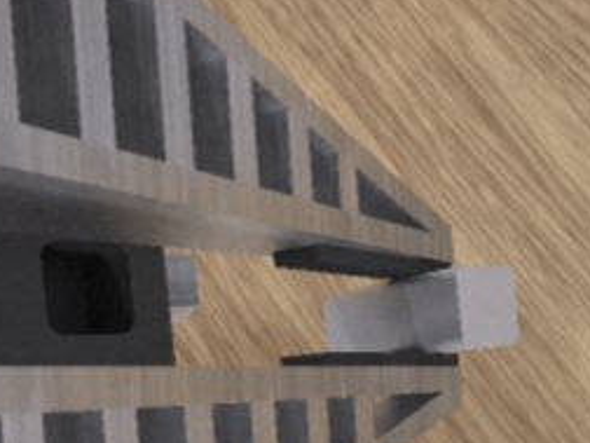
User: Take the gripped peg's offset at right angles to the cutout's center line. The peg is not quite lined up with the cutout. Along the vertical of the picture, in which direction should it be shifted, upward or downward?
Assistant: Upward

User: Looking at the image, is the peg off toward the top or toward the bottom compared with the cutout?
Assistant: It's off toward the bottom of the image.

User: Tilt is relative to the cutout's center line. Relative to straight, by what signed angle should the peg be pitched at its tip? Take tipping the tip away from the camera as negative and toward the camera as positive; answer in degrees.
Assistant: +2°

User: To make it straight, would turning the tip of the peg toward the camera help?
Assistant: Yes

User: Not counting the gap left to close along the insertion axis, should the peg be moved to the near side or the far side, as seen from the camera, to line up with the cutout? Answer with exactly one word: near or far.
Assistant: near

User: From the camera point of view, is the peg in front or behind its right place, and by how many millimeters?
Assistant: Behind, 35.1 mm

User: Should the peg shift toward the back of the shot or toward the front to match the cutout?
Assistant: Toward the front
